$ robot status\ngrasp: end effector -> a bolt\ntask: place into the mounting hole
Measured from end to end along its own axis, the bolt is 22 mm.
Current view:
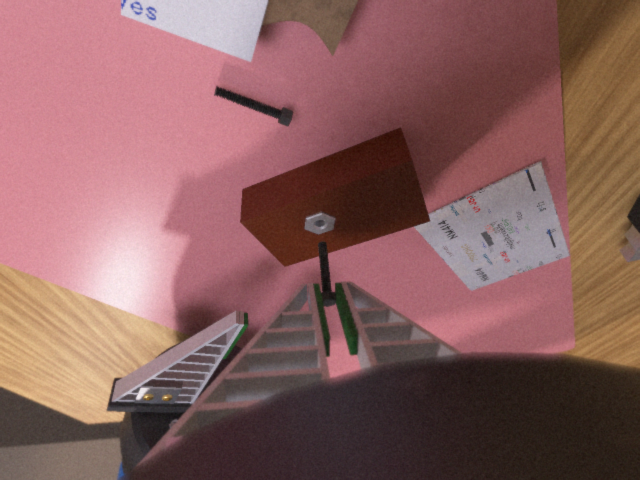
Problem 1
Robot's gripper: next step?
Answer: It's lined up and straight, so push it straight in.
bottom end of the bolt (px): [322, 243]
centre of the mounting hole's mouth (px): [320, 224]
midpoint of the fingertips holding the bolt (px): [326, 290]
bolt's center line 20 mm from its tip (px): [327, 297]
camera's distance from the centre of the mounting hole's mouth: 12.5 cm
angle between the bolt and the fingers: 33 degrees
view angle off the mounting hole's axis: 51 degrees
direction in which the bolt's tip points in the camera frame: [-0.08, -0.80, 0.60]
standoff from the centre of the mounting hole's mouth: 8 mm
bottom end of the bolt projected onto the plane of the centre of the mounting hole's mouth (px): [320, 224]
